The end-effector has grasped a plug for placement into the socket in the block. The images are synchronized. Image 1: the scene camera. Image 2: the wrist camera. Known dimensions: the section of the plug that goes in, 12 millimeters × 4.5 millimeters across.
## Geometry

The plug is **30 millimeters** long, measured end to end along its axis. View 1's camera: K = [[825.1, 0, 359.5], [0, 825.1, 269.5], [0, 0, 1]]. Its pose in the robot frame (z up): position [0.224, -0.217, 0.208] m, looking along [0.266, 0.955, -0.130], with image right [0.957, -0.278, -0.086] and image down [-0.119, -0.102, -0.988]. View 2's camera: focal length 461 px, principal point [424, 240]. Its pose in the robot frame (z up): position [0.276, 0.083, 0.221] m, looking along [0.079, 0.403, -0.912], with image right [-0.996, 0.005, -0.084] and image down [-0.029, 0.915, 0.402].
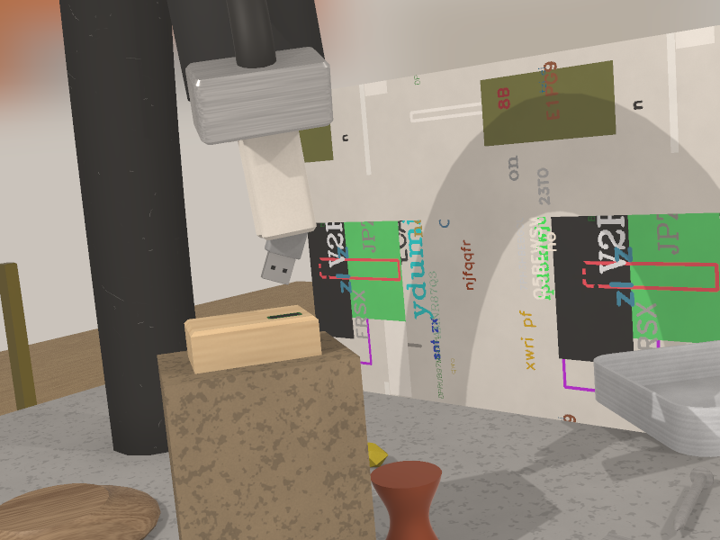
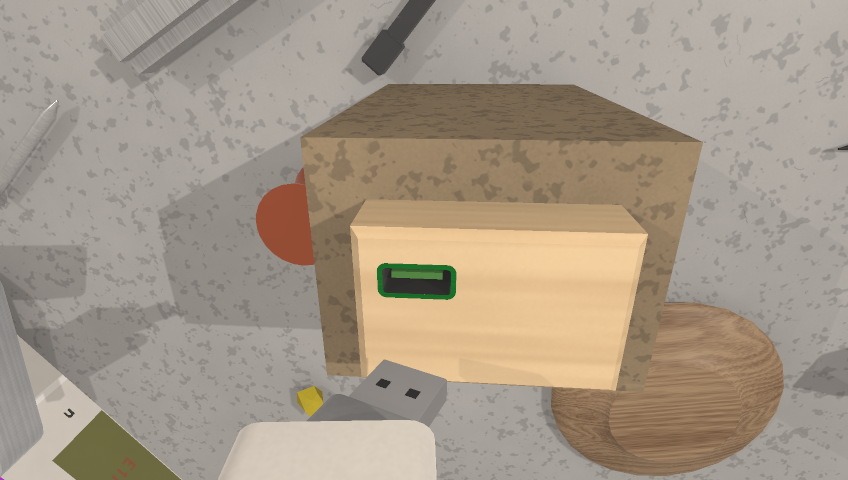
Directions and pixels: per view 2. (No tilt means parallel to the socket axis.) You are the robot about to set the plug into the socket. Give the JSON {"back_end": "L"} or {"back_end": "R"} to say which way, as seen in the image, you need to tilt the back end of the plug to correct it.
{"back_end": "R"}
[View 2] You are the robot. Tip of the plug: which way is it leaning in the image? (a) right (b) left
a
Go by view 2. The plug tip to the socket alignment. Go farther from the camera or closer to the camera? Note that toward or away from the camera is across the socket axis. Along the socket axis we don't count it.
closer
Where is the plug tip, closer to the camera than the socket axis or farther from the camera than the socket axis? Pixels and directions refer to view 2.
farther
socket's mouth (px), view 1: [284, 315]
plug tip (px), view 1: [274, 281]
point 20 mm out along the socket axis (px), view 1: [279, 269]
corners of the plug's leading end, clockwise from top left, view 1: [260, 276], [286, 283], [288, 285], [262, 278]
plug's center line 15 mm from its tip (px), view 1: [284, 247]
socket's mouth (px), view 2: [416, 281]
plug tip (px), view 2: [414, 378]
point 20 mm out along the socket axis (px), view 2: [402, 347]
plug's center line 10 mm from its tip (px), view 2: [384, 417]
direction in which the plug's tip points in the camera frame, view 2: [0.45, -0.33, 0.83]
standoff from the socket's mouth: 13.8 mm
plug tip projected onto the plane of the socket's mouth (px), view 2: [422, 331]
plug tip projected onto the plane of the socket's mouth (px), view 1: [277, 312]
